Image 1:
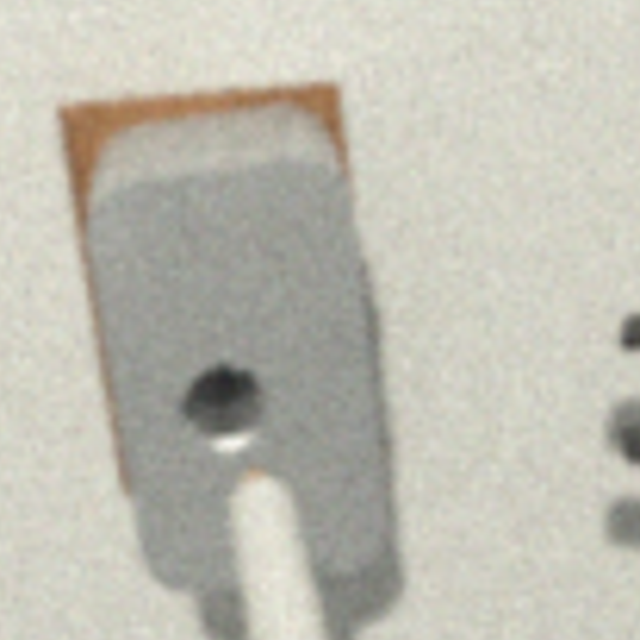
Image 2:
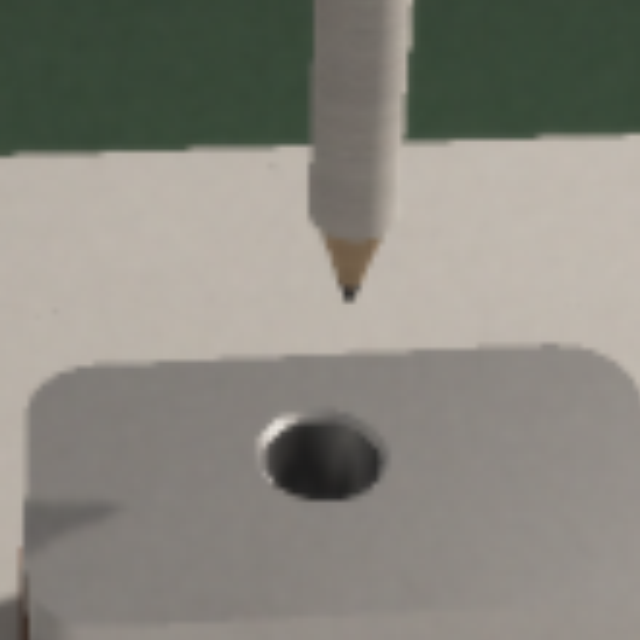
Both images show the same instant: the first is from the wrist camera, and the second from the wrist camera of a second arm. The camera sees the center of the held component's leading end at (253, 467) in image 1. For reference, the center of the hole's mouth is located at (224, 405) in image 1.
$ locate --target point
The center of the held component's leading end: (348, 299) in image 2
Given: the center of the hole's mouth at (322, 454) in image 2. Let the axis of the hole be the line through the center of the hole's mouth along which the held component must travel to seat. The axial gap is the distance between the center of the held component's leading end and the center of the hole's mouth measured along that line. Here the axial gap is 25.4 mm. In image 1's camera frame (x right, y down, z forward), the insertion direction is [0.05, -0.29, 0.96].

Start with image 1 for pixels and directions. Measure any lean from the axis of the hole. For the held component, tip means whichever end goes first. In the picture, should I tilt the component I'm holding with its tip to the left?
No
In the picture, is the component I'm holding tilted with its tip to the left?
Yes
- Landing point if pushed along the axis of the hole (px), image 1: (245, 393)
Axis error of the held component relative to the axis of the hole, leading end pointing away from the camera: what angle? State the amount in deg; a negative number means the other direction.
0
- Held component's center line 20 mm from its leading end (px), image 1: (267, 536)
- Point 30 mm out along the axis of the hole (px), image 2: (330, 245)
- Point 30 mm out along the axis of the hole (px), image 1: (231, 495)
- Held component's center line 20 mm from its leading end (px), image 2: (356, 148)
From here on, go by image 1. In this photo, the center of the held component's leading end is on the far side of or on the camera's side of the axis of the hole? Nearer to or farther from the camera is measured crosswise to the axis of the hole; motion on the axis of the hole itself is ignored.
Camera's side
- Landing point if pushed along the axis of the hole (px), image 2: (340, 475)
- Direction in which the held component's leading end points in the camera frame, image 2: [0.04, 0.81, 0.59]
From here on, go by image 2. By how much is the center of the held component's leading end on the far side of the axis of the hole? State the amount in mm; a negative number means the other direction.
-3.2
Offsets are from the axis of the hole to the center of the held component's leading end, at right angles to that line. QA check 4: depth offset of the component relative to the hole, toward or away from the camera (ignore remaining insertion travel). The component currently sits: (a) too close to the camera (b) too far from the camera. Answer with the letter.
a
